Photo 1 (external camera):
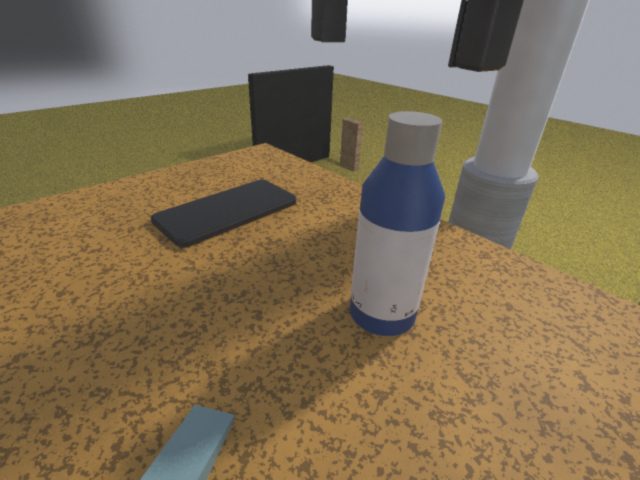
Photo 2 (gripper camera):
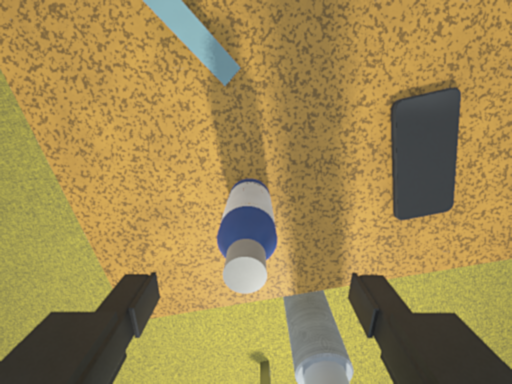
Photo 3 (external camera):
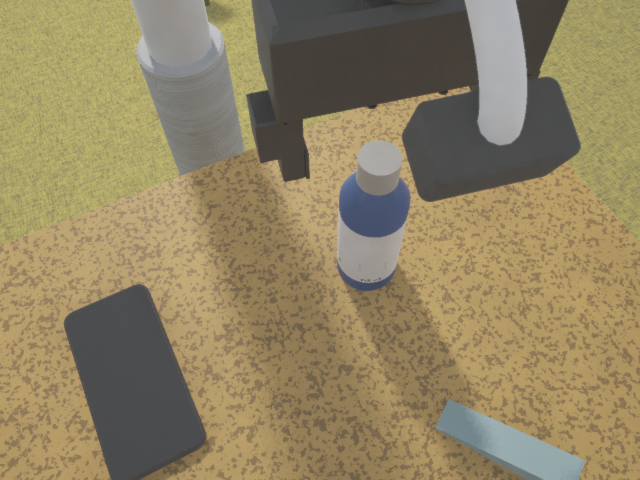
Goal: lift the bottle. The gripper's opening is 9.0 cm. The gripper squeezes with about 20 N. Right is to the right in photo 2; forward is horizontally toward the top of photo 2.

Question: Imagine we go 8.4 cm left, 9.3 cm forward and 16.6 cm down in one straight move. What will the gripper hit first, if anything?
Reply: Nothing
